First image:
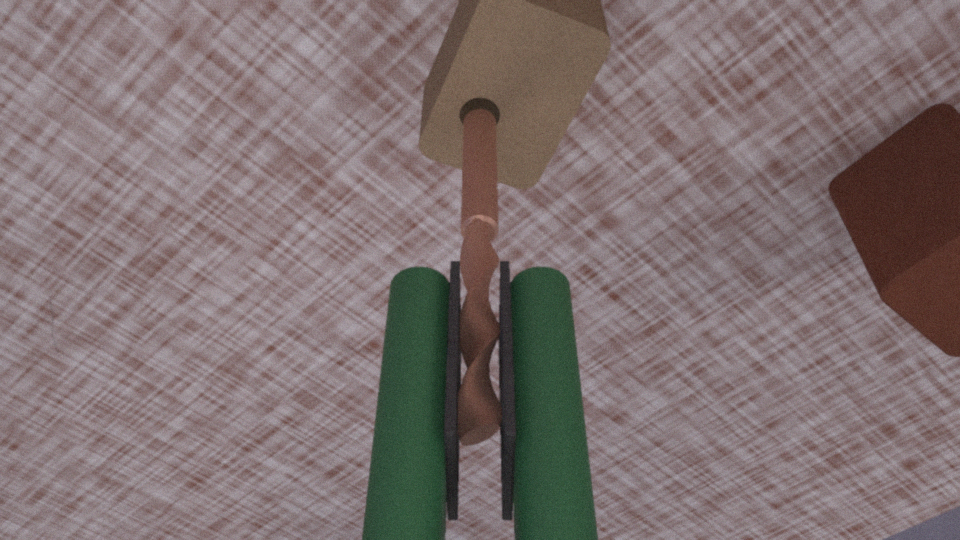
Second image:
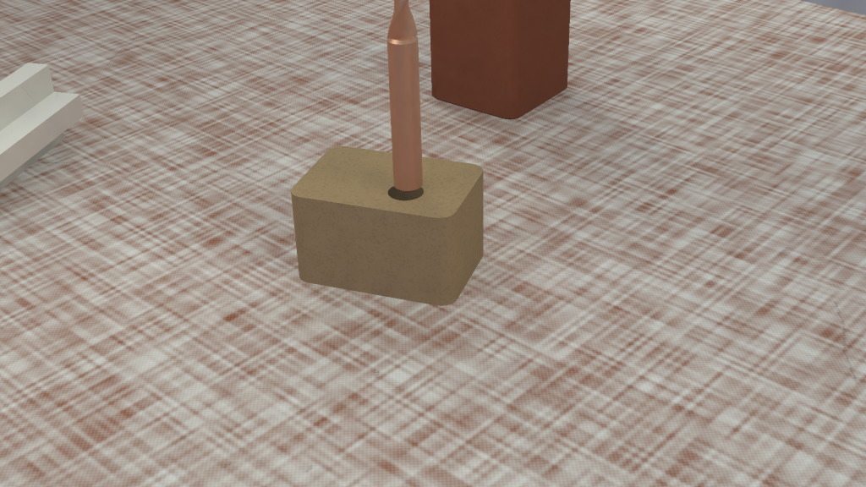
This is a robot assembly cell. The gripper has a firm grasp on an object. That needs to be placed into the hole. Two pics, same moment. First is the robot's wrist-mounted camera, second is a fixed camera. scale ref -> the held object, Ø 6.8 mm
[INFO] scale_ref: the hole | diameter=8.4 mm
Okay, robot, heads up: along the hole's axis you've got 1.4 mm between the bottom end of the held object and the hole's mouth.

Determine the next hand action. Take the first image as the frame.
Move the object 0.6 mm closer to the camera. Then push it straight in.
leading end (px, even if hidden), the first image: (479, 121)
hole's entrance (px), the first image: (479, 115)
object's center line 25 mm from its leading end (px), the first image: (479, 192)
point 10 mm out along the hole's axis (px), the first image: (479, 141)
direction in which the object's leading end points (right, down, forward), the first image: [0.00, -0.66, 0.76]
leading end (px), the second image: (408, 186)
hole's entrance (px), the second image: (405, 191)
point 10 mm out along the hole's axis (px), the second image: (404, 153)
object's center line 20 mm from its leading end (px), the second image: (405, 107)
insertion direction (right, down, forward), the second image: [0.02, 0.86, 0.51]
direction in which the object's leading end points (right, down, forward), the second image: [0.02, 0.86, 0.51]
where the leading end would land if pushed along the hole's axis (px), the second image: (408, 191)
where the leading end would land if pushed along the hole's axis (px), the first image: (479, 118)

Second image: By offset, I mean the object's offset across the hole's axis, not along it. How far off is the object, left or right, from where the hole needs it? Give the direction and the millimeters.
0.6 mm right

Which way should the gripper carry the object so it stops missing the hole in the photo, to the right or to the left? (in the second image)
It should carry it to the left.
